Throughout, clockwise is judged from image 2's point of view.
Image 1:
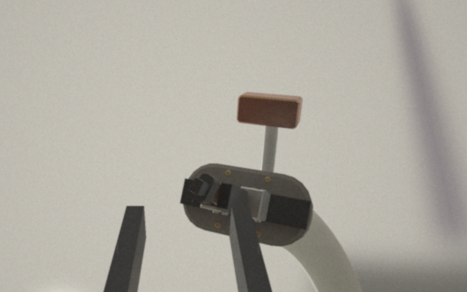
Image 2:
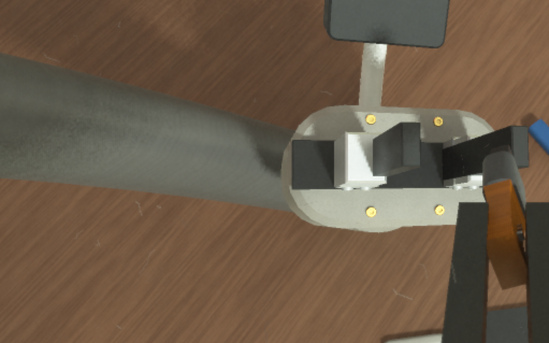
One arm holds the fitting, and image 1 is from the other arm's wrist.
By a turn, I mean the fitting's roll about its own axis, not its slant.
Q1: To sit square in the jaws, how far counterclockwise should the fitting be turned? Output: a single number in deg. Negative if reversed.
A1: -17.3

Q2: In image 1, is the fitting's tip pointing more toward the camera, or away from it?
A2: Toward

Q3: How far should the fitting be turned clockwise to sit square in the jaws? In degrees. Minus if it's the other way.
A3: 17.3
